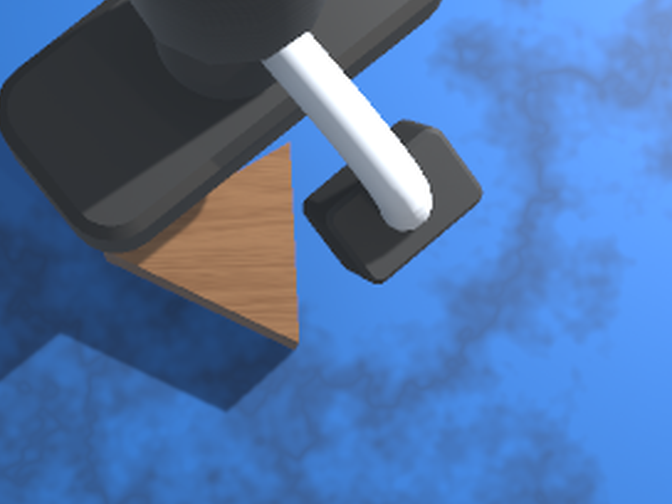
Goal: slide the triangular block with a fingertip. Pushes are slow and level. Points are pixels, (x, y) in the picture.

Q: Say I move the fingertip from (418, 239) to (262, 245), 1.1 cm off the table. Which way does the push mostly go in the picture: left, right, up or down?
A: left

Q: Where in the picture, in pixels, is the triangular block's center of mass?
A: (229, 250)

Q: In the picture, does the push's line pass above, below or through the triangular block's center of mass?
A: Through it

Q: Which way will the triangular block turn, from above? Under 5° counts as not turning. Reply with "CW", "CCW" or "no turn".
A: no turn
